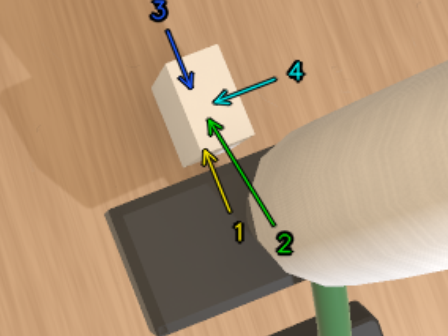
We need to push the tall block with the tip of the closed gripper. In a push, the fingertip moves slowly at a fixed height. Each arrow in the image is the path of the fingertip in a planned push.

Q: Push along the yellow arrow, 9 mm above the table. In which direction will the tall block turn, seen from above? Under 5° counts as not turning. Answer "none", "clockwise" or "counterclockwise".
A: none
